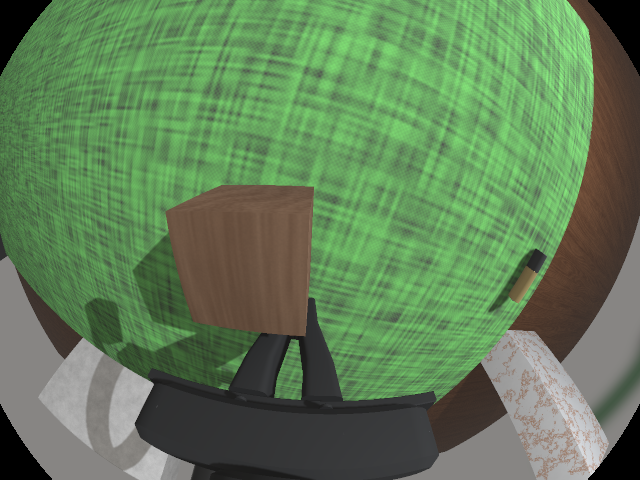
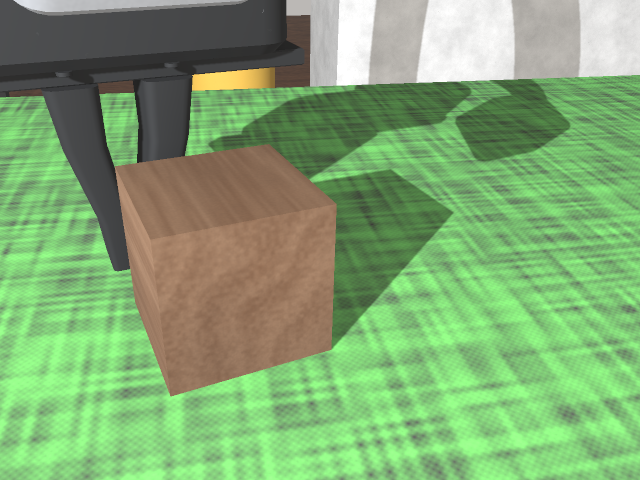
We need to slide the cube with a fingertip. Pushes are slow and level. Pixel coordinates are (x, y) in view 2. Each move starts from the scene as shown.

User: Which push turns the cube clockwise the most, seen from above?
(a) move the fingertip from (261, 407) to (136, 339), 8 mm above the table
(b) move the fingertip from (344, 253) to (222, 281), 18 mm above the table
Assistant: (a)

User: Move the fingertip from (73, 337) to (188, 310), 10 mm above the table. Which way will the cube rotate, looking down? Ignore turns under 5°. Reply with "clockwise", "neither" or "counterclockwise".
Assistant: neither

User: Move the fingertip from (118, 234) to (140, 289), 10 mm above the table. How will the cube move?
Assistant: It slides, and turns counterclockwise by about 10° (seen from above).

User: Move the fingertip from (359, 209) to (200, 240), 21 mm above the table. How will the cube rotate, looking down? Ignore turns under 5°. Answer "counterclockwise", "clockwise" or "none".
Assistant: counterclockwise

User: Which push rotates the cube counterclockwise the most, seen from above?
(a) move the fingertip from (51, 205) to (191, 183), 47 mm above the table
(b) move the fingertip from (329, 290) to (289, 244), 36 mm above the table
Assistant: (b)
